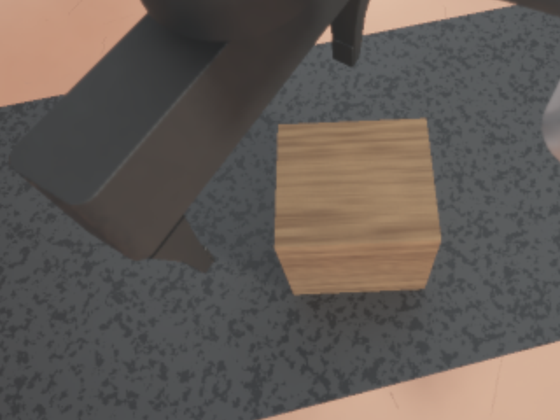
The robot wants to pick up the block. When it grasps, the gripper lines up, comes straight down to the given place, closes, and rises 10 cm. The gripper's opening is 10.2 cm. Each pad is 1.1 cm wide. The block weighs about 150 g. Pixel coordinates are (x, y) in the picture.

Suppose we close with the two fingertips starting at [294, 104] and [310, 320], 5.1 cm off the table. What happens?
It's held firmly, and lifts cleanly.
